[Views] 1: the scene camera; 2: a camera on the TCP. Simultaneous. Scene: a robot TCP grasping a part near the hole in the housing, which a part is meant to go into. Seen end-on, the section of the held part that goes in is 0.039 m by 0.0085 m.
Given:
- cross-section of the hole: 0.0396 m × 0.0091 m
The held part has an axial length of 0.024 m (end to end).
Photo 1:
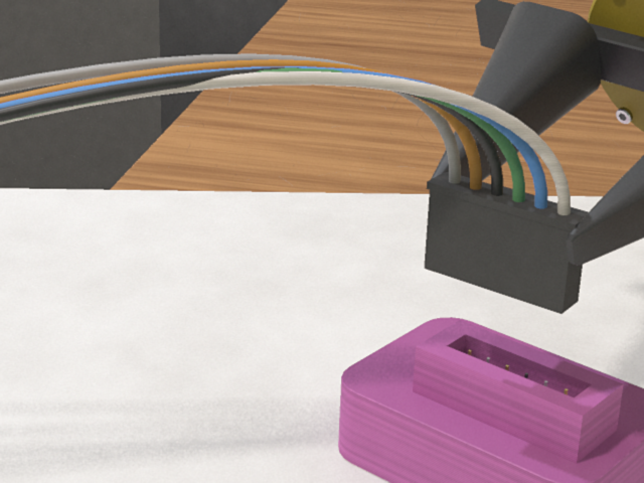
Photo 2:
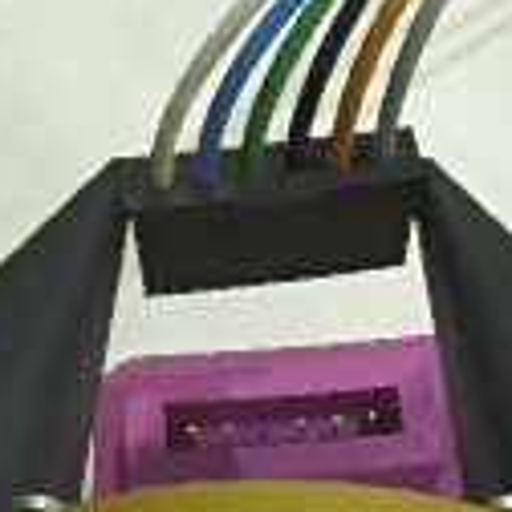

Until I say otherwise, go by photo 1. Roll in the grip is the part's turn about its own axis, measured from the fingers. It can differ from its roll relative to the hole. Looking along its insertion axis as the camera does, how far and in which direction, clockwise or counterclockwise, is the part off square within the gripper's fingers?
It's 8° counterclockwise off square in the fingers.
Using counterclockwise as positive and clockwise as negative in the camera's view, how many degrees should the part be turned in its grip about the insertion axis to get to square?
-8°
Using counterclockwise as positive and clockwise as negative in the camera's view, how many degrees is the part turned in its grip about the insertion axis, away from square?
+8°
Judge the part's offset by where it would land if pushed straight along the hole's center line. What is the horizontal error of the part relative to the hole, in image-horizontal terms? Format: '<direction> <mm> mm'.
left 6.6 mm
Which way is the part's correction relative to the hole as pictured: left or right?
Right
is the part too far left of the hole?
yes
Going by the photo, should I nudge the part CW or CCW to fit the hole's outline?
Nudge it 4° CW.
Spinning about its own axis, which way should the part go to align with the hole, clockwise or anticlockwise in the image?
It should go clockwise.
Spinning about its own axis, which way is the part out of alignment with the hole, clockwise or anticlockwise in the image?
It's out anticlockwise.
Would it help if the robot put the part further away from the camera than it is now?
Yes
